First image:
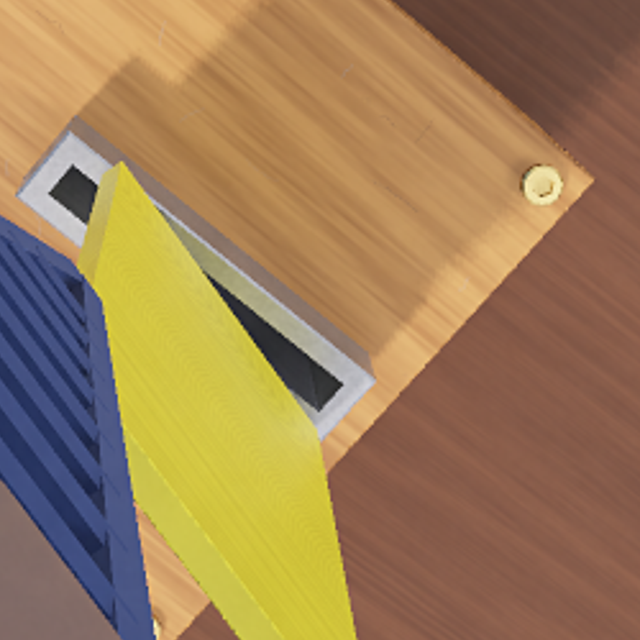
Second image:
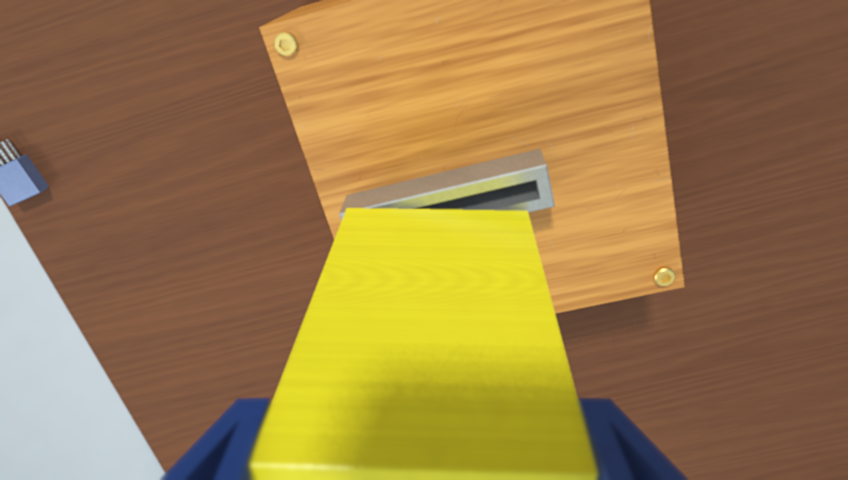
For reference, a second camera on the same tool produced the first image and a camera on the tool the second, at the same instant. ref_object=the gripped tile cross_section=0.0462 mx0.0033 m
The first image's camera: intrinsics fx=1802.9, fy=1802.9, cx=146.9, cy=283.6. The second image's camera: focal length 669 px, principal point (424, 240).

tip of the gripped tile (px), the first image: (211, 304)
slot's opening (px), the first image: (197, 290)
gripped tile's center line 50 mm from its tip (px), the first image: (213, 424)
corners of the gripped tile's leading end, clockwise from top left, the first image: (102, 174), (122, 160), (317, 429), (297, 442)
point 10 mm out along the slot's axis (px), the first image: (197, 309)
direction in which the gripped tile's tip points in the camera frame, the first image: [0.03, -0.25, 0.97]
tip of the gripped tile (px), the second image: (436, 214)
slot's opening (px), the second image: (446, 210)
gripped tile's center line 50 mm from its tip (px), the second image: (430, 316)
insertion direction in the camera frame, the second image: [0.04, -0.42, 0.91]
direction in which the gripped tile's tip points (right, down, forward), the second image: [0.04, -0.42, 0.91]
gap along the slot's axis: 1.4 mm
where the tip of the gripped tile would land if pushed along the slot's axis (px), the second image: (436, 212)
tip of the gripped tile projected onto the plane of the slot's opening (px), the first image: (211, 301)
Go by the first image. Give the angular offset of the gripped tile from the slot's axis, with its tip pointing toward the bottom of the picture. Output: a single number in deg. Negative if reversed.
0
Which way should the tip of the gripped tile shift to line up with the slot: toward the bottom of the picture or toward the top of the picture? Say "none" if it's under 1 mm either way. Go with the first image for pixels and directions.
up
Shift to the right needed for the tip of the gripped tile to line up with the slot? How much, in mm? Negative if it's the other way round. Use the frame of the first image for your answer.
-1.9
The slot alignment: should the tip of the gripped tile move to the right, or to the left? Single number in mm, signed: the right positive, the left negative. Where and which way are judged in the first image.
-1.9
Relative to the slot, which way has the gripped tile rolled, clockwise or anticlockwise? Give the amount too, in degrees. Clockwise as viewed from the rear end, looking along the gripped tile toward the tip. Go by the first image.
clockwise, 15°
